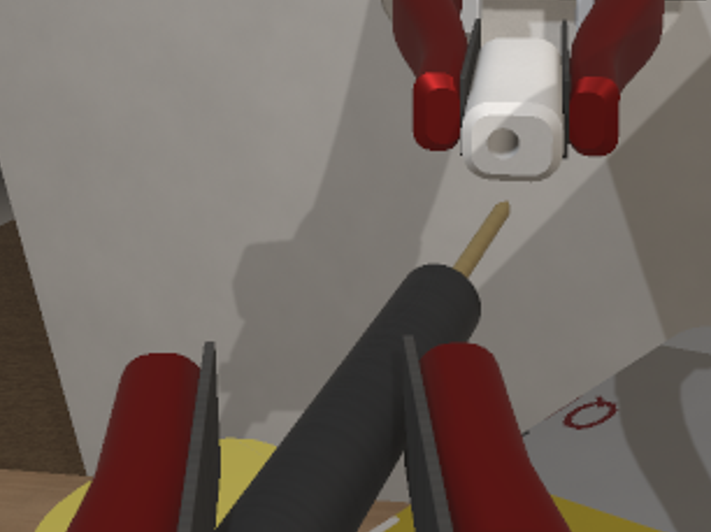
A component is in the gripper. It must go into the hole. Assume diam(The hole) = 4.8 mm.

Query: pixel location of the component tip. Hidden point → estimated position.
(507,201)
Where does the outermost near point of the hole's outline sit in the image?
(504,128)
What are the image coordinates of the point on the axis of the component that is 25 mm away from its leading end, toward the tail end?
(456,278)
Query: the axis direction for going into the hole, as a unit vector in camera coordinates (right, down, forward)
[0.18, -0.23, 0.96]
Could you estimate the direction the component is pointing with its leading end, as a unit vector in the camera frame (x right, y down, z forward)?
[0.38, -0.23, 0.90]
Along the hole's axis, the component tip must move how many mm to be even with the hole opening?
17 mm
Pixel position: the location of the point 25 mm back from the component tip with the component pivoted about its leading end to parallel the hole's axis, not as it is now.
(500,280)
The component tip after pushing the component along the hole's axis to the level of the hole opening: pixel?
(511,159)
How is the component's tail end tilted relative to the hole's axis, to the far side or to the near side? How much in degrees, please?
1° to the far side
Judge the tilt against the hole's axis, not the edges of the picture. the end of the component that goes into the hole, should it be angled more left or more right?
left
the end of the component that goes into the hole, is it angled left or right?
right
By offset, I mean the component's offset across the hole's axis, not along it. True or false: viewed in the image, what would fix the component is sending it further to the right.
False
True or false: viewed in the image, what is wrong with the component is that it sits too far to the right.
True
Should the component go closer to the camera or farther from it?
Closer
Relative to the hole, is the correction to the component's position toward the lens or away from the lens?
Toward the lens
